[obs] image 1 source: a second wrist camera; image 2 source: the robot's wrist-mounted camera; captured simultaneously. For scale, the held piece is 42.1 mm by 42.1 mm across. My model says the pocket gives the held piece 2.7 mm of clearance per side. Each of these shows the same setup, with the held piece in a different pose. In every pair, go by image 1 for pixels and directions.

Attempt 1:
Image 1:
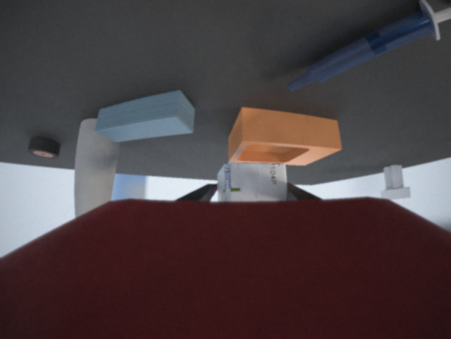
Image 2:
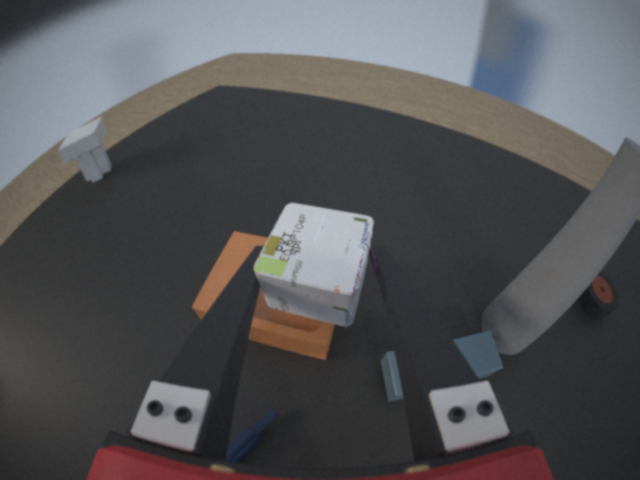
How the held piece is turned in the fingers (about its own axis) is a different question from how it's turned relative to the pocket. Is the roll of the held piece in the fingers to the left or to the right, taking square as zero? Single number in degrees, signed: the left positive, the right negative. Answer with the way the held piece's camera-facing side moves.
-16
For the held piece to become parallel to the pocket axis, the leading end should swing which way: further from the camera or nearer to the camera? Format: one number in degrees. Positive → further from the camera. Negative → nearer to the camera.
0
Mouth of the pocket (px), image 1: (270, 155)

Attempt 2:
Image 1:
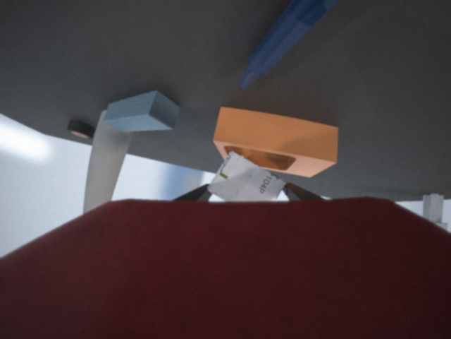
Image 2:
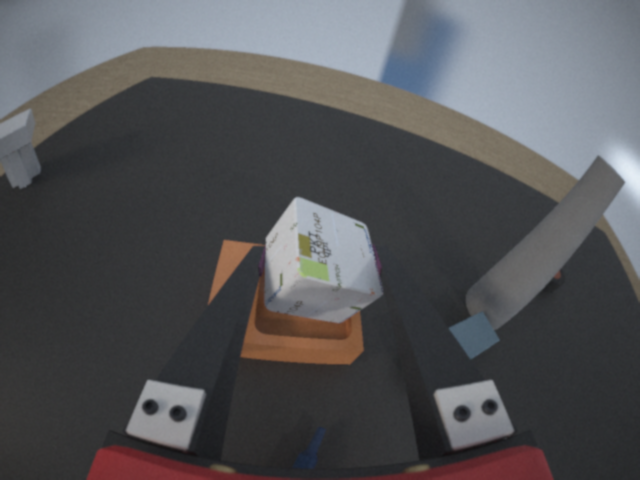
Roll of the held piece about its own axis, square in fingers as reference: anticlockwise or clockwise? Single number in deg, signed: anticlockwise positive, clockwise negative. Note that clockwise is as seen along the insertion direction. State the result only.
6
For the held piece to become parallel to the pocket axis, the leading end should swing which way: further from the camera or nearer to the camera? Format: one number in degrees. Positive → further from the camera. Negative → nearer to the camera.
1
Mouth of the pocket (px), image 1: (259, 159)

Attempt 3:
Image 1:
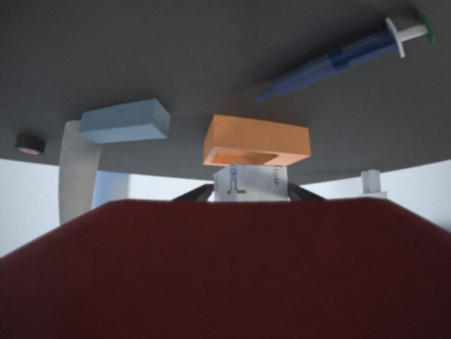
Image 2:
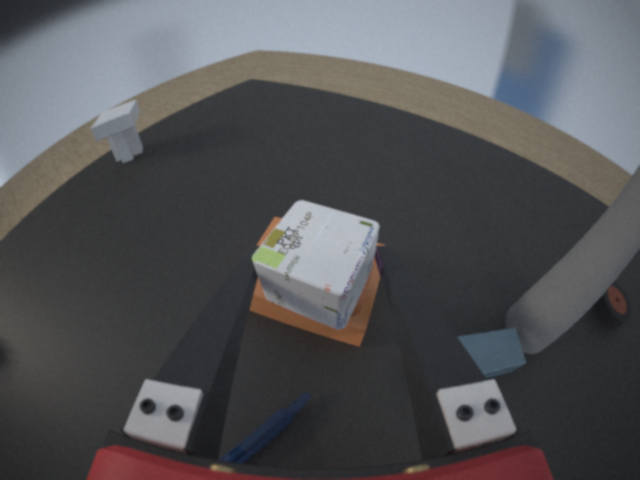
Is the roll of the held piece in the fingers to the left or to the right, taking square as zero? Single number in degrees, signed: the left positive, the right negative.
-26
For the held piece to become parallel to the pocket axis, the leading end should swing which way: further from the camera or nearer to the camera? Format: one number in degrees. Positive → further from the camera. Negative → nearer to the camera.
1
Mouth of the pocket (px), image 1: (242, 159)

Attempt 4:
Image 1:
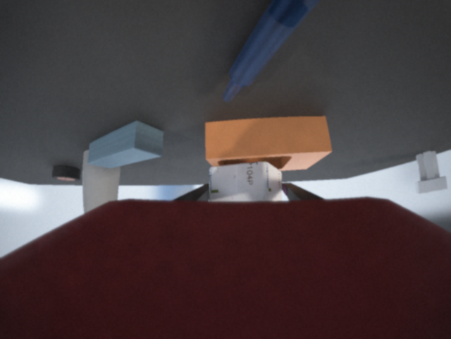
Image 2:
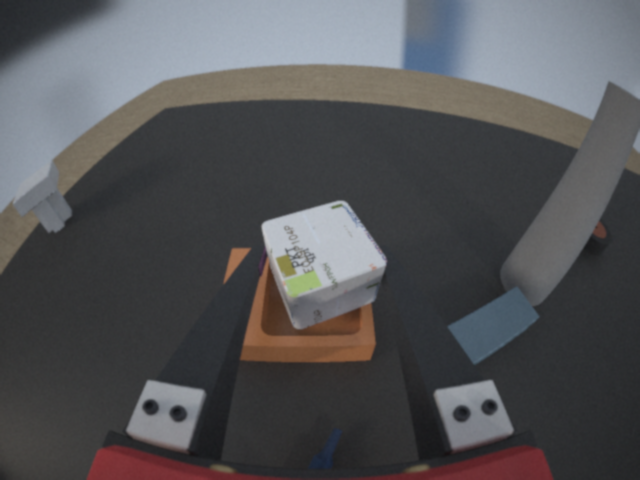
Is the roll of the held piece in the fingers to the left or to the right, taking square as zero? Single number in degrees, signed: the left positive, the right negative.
22
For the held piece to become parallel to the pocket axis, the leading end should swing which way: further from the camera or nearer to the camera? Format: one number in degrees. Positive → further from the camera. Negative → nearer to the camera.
-1
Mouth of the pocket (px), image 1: (254, 165)
